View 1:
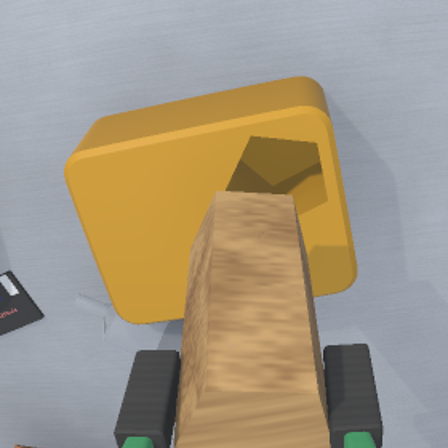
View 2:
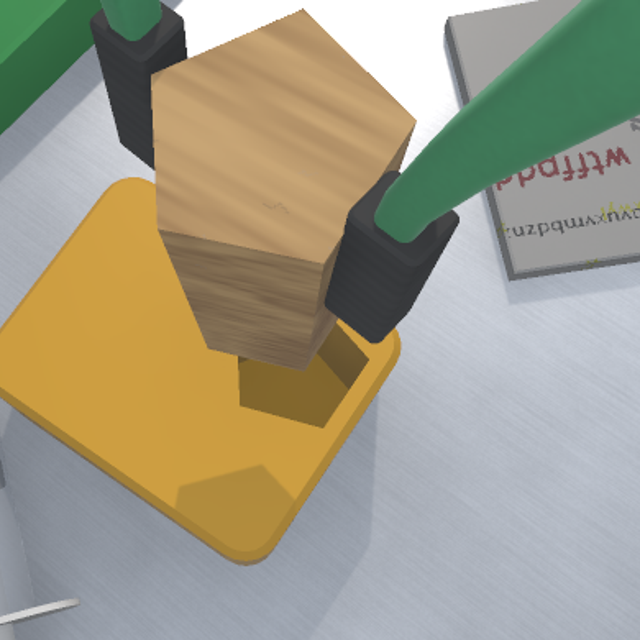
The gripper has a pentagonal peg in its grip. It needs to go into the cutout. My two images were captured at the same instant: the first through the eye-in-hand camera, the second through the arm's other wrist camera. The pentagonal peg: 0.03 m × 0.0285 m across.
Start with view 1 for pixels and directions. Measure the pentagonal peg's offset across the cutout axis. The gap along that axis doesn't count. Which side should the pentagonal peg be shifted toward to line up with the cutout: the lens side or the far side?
the lens side

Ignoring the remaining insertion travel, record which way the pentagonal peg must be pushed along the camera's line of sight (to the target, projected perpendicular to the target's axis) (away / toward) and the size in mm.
Toward, 2 mm

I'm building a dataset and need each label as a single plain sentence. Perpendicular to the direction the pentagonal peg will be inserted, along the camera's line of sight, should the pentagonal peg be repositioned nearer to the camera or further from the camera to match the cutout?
It should be repositioned nearer to the camera.

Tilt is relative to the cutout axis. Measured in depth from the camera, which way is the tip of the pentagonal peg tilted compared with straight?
Toward the camera

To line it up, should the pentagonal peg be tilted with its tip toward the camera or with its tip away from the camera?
Tilt it 6° with its tip away from the camera.

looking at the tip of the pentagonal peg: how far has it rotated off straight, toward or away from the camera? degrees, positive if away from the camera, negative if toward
-6°

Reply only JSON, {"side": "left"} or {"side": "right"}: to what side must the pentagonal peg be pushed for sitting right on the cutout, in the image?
{"side": "right"}

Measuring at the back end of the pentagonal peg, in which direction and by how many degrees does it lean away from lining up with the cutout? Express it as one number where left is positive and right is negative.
-3°

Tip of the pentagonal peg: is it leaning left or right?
Left.

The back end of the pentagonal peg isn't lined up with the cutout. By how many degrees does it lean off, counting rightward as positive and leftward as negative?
+3°
